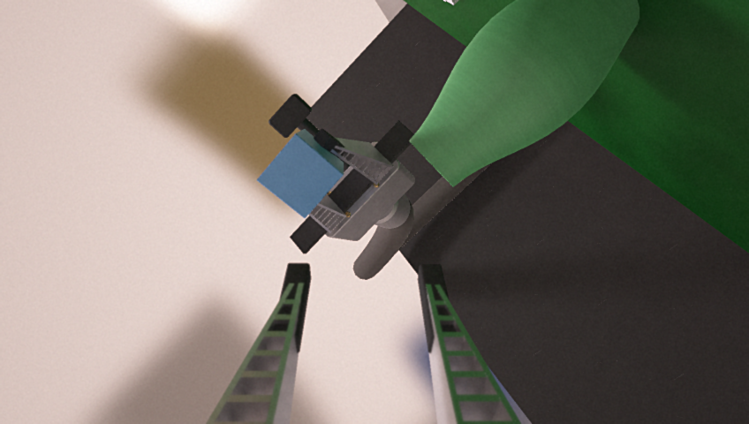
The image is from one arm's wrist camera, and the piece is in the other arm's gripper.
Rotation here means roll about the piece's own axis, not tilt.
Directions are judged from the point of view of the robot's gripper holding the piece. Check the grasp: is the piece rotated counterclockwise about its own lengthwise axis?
No

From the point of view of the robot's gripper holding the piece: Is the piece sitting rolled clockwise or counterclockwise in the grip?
Clockwise

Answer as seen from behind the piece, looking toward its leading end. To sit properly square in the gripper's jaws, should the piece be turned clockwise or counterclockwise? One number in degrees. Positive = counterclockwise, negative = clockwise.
2
